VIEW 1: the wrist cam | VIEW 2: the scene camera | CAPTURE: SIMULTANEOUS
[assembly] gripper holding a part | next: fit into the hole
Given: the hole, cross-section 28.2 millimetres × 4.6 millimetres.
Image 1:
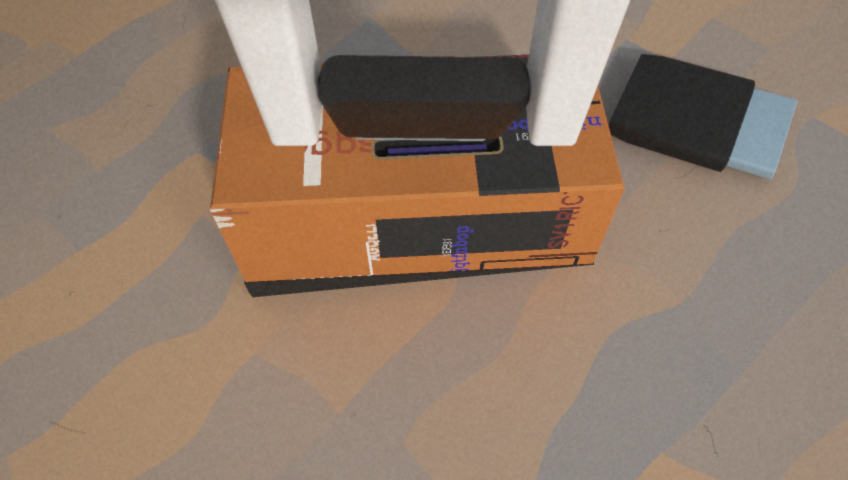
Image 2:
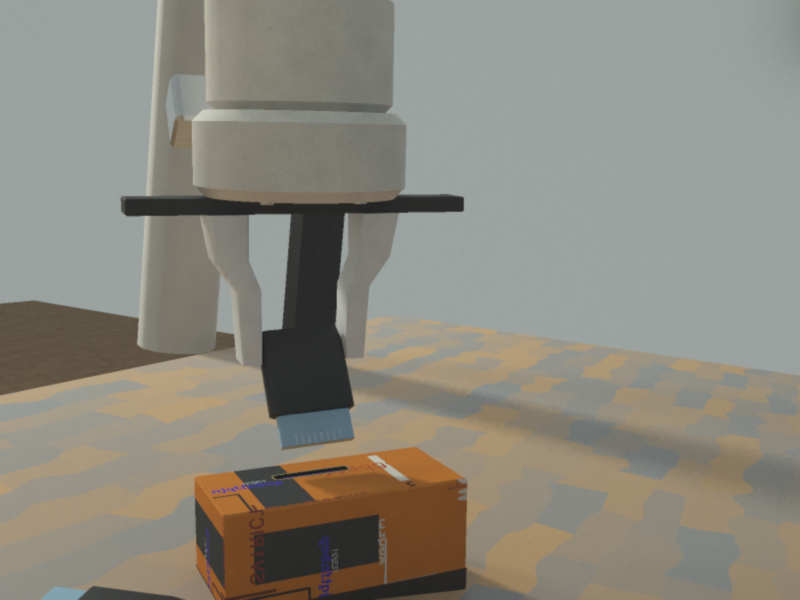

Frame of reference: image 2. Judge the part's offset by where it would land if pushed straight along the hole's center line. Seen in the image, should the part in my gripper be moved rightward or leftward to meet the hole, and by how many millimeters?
Leftward, 2.6 mm

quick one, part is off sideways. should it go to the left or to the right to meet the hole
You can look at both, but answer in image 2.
to the left

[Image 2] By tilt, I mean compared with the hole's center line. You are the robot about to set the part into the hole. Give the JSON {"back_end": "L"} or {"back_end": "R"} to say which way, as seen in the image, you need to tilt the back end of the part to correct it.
{"back_end": "R"}

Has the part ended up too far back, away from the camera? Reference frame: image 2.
Yes

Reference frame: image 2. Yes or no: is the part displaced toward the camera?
No

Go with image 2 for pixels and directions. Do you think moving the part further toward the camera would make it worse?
No

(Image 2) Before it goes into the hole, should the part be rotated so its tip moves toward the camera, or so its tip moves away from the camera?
It should be rotated so its tip moves away from the camera.

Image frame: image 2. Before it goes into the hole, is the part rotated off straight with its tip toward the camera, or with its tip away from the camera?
It's rotated with its tip toward the camera.
